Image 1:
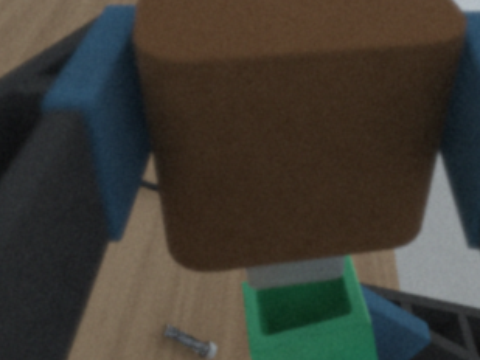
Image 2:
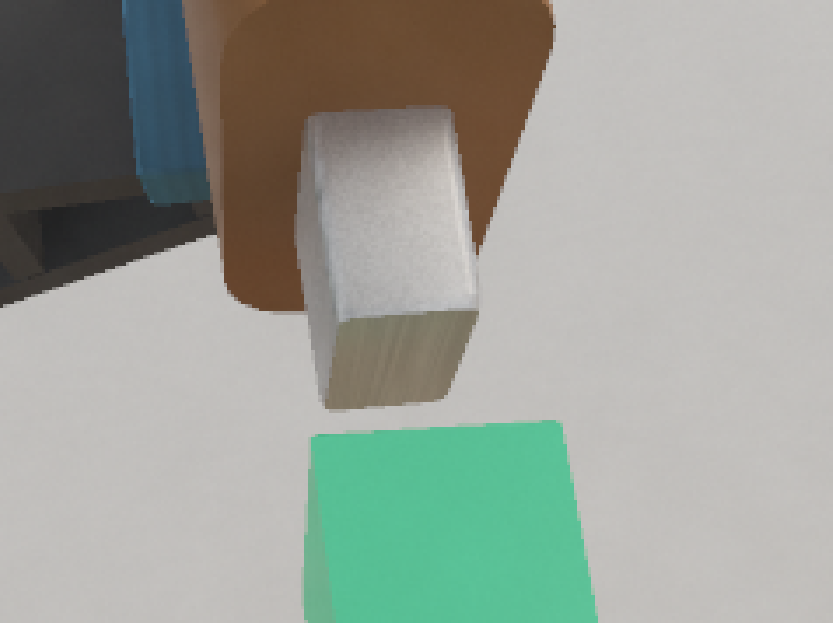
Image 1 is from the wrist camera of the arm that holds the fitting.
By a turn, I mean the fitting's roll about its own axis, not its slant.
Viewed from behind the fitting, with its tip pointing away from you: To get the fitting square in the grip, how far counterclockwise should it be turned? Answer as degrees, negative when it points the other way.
-11

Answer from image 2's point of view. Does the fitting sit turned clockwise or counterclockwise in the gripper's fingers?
clockwise
